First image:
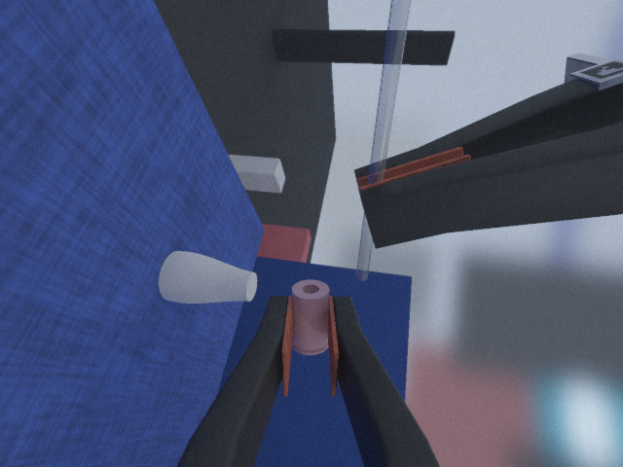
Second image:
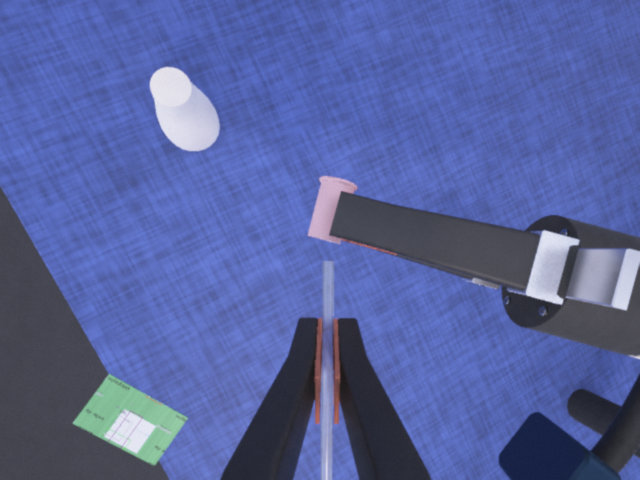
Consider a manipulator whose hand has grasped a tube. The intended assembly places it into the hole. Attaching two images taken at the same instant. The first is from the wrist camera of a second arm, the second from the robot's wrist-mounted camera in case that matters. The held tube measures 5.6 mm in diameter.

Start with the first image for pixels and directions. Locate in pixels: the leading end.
(361, 276)

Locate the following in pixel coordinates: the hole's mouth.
(310, 288)

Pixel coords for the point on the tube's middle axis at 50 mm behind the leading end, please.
(375, 181)

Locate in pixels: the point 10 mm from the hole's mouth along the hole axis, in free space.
(310, 271)

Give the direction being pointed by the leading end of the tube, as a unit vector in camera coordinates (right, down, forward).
[-0.02, 0.80, 0.60]

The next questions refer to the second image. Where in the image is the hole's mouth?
(323, 239)

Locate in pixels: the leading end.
(328, 261)

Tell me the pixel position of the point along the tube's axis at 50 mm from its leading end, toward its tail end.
(327, 364)

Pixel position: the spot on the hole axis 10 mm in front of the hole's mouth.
(319, 256)

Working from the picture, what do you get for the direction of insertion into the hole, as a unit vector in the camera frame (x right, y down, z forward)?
[0.25, -0.97, 0.00]

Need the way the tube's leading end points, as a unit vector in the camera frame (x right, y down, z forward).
[0.01, -1.00, 0.01]

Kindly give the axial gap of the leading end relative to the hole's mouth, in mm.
10.0 mm

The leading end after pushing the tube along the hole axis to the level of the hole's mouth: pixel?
(333, 240)

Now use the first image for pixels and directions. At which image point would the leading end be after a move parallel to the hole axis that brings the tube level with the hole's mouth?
(360, 294)

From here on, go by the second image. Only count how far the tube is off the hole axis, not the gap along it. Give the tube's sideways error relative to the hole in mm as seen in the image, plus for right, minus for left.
+5.1 mm

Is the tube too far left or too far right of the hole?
right

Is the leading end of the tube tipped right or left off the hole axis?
left

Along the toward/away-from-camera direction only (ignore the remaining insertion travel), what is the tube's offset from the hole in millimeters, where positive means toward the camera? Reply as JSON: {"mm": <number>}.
{"mm": 24.3}

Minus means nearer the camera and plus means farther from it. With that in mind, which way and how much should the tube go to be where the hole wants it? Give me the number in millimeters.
+24.3 mm

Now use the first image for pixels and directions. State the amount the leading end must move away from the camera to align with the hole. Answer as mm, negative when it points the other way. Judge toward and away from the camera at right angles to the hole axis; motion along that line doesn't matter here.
3.1
